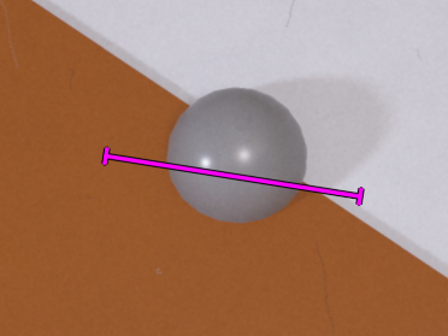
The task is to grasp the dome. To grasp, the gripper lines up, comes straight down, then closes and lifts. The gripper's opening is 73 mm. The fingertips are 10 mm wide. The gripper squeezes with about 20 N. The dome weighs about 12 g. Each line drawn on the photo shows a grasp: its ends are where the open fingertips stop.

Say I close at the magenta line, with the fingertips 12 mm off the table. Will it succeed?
No
